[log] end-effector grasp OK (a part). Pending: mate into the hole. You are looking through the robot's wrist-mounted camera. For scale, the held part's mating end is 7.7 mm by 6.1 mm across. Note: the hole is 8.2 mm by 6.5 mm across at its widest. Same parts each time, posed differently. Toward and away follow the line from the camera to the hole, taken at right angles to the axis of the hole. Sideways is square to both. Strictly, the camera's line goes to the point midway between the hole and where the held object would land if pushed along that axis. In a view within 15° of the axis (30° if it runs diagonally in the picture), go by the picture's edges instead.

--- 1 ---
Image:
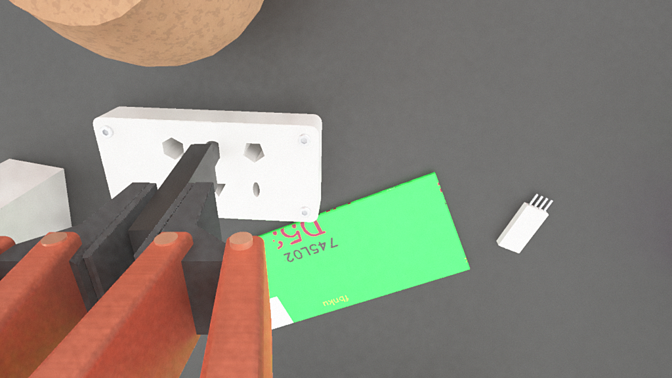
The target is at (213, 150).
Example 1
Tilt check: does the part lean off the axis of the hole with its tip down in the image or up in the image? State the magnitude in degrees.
up, 0.1°
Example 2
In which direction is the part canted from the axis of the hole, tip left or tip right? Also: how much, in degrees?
left, 6.2°
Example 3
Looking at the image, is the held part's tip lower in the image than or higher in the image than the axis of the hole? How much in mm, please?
0.0 mm
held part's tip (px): (213, 150)
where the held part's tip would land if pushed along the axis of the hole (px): (213, 150)
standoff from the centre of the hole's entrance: 0.4 mm

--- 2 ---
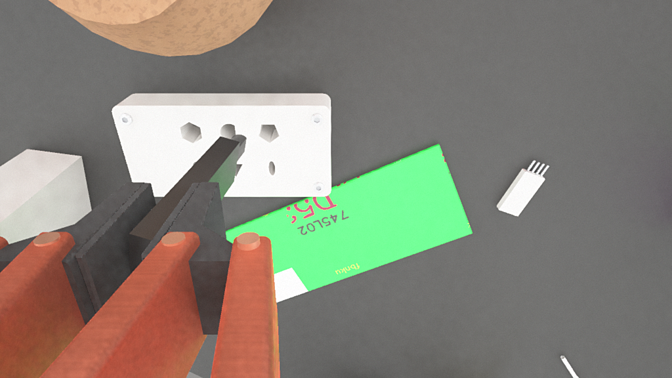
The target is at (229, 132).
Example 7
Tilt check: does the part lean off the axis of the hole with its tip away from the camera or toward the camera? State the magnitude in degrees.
toward, 4.1°
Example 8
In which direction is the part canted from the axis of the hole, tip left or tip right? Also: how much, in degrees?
right, 6.1°
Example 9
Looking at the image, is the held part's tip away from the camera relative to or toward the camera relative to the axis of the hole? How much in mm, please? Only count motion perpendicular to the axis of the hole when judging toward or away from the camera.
toward, 4.0 mm
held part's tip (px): (240, 142)
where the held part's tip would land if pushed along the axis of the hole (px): (246, 131)
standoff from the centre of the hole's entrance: 11.2 mm
